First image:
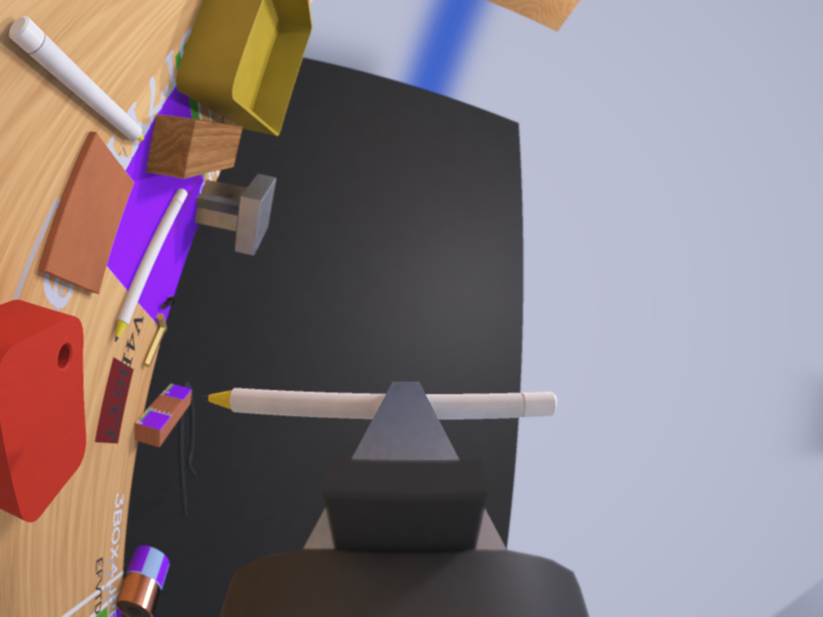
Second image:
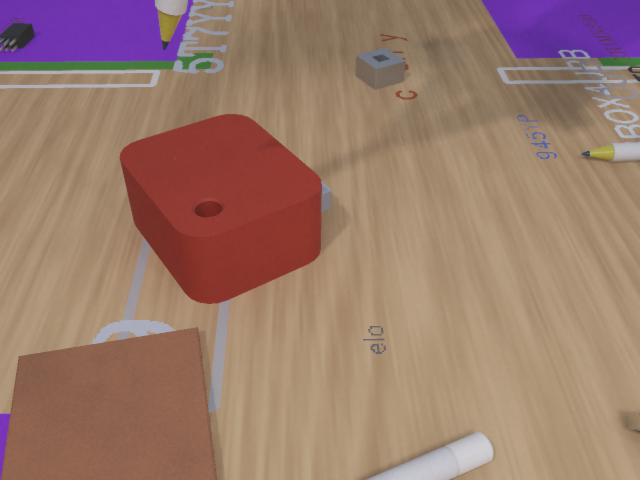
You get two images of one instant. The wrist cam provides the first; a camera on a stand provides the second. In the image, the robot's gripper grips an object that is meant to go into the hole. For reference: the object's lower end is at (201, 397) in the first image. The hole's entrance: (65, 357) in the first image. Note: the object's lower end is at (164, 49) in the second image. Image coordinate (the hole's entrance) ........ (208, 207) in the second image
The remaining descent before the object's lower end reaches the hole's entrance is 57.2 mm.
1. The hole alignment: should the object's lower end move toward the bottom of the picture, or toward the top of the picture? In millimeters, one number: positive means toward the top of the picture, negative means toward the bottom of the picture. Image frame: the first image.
0.7
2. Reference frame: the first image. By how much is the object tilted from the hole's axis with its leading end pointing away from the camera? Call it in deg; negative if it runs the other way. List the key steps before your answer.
If it were straight, the object would be seen about 78° from end-on
It's seen about 62° from end-on
Its tail end leans 78 - 62 = 16° nearer to the camera, so its leading end points further from the camera
Final answer: 16
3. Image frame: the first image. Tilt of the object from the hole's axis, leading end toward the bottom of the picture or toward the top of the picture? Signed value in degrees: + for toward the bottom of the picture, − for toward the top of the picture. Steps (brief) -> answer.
Leading end at (201, 397)
50 mm back along its center line: (333, 405)
If it were straight, that would be at (333, 424)
The difference has a component of 18.3 px toward the top of the picture
At about 2.78 px/mm, that's 18.3 / 2.78 = 6.6 mm
Its tail end leans asin(6.6 / 50) = 8° that way, so its leading end points toward the bottom of the picture
Final answer: 8
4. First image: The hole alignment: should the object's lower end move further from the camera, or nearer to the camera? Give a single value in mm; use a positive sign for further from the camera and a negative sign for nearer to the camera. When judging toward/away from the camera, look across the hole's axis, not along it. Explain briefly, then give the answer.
The first image: leading end at (201, 397), hole at (65, 357)
The second image: leading end at (164, 49), hole at (208, 207)
Let g be the gap along the axis, d the offset away from the first image's camera, and s the offset downward in the first image
s ≈ 0.7 mm
In the first image it looks 52.6 mm out along the axis: 0.86 g + 0.51 d = 52.6
In the second image it looks -6.8 mm across the axis (right is positive): -1.0 d + 0.09 s = -6.8
Solving: g = 57.1 mm, d = 6.9 mm
Final answer: -6.9
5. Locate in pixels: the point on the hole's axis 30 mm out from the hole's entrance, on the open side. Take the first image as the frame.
(130, 376)
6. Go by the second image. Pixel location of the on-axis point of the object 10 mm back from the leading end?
(168, 18)
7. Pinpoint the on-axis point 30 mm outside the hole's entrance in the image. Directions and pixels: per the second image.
(198, 131)
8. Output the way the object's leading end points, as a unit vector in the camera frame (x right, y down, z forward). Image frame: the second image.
[-0.30, 0.66, 0.69]
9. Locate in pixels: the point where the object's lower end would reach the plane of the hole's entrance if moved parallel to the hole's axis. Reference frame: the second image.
(187, 207)
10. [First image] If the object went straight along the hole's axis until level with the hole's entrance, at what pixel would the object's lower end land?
(72, 361)
